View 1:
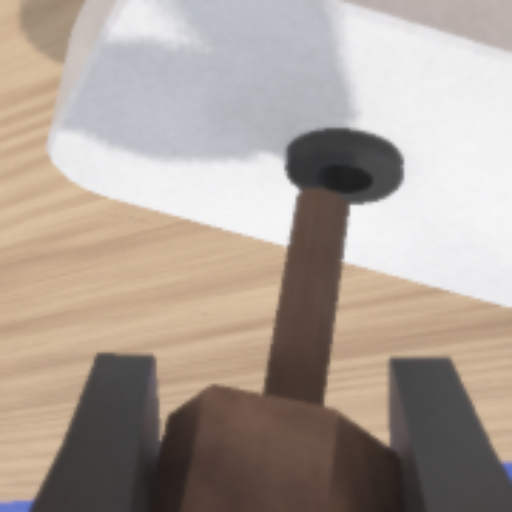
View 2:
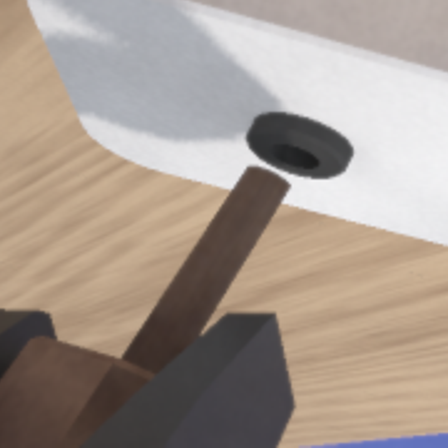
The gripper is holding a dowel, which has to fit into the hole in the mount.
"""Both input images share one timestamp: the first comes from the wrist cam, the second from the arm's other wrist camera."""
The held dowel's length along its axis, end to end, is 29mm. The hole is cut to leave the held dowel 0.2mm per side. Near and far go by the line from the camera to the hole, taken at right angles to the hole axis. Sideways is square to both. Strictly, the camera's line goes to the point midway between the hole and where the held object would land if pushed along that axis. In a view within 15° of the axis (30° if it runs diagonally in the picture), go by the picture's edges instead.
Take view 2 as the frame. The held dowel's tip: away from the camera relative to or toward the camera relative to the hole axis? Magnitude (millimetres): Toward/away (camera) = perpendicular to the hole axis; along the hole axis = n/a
away, 1 mm
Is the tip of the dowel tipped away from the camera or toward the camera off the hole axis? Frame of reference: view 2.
toward
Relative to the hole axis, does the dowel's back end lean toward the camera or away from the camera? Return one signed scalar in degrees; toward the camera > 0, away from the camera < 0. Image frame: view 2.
-4.2
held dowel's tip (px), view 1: (323, 202)
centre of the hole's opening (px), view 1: (343, 179)
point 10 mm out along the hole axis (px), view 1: (343, 299)
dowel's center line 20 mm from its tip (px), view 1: (282, 466)
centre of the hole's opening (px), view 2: (294, 156)
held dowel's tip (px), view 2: (268, 177)
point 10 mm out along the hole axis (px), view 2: (242, 261)
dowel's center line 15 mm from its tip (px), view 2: (163, 343)
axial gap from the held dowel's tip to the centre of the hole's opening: 2 mm
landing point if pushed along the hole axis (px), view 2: (279, 156)
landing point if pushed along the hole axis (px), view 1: (323, 178)
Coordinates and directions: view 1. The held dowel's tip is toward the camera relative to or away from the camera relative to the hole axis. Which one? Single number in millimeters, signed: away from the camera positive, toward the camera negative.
0
